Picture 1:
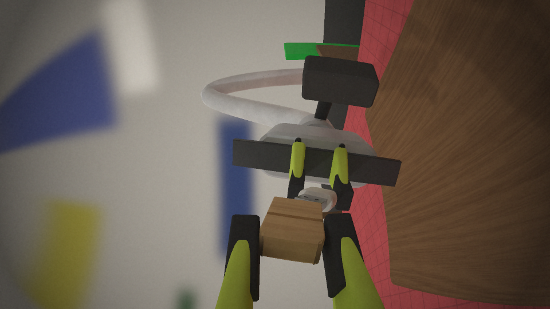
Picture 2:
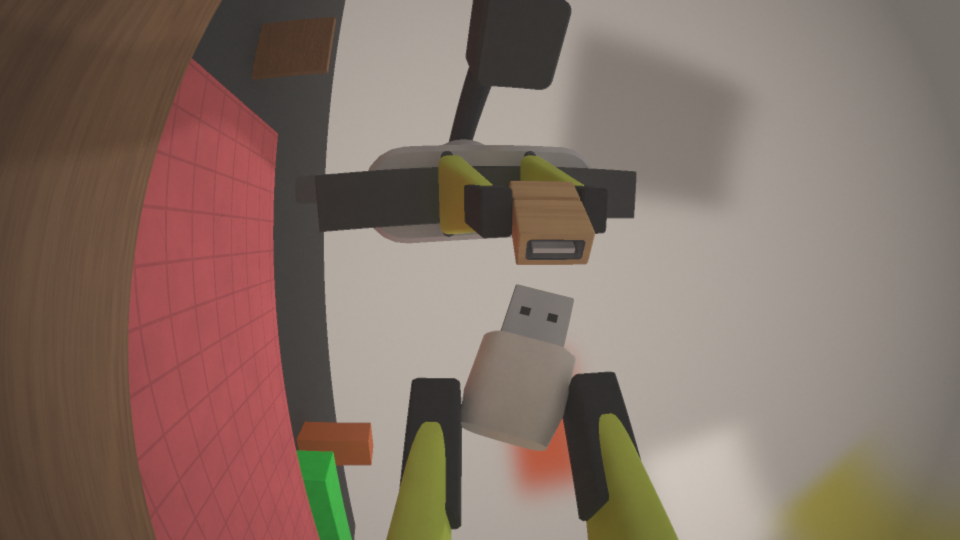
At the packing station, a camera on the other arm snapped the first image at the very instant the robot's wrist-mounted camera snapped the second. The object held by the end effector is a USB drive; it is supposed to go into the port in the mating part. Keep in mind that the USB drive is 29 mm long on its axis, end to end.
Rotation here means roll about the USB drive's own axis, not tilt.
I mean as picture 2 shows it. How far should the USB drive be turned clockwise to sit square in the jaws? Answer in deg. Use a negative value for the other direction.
2
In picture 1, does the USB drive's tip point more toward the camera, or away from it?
toward
